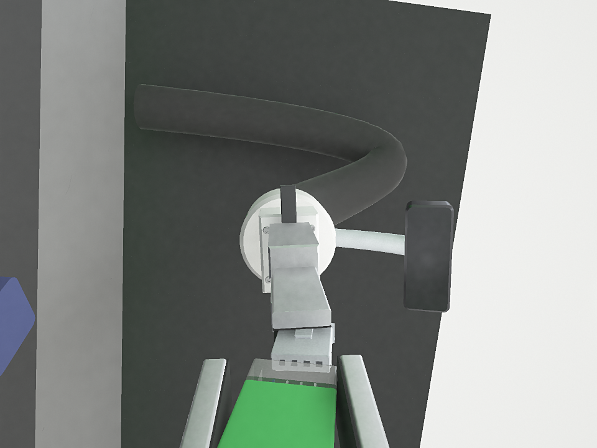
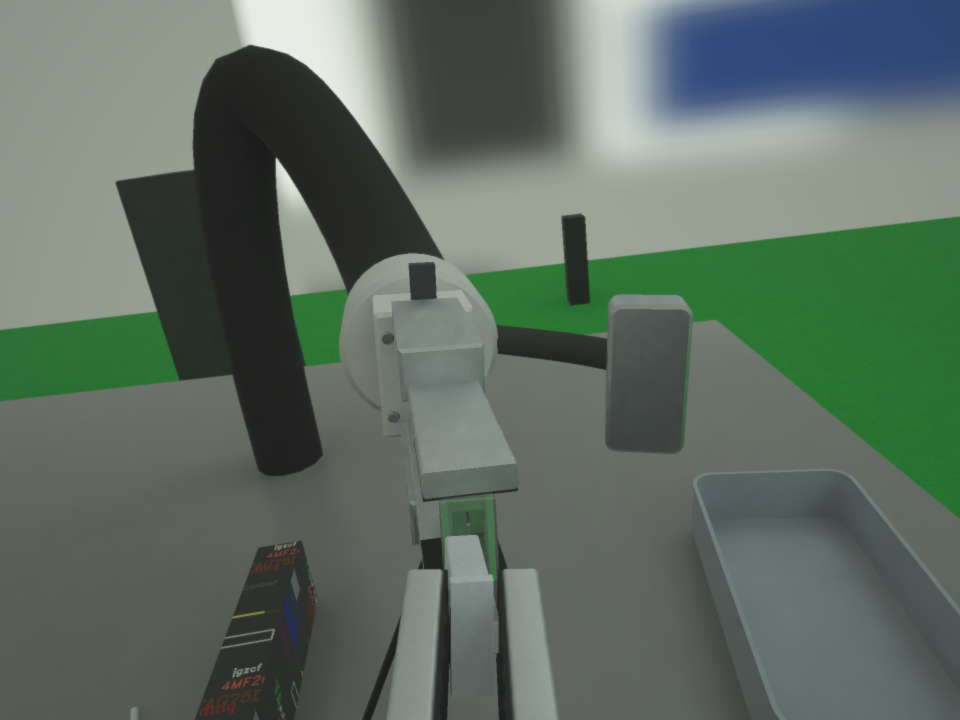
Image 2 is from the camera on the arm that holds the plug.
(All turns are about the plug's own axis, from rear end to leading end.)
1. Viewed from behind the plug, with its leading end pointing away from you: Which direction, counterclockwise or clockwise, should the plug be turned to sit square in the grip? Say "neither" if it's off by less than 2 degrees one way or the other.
neither

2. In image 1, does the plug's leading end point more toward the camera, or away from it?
Toward

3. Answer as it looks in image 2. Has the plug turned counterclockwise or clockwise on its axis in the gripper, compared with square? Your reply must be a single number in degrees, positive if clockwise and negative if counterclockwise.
0

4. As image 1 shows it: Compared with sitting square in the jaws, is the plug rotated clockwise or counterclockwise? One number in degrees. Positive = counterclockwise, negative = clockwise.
0

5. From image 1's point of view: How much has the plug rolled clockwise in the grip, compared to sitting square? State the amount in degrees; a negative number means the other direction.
0
